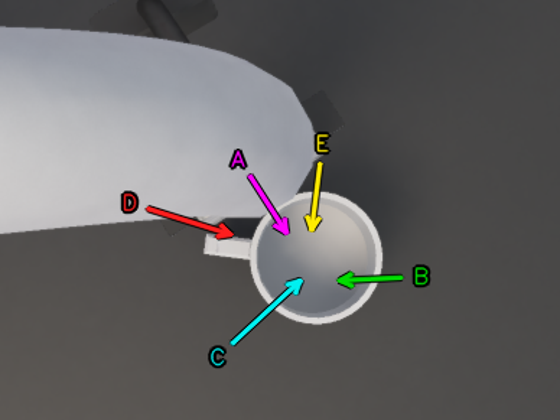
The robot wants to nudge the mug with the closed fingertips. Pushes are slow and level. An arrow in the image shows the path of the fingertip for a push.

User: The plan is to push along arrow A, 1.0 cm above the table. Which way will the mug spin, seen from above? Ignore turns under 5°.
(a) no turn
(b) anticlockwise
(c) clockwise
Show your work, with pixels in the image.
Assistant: The push goes from (250, 176) to (286, 232).
In the image, it goes mostly down.
The center of mass is at (304, 256).
The push's line passes through the center of mass.
Pushing down, through the center of mass, slides it with almost no turn.
Answer: a
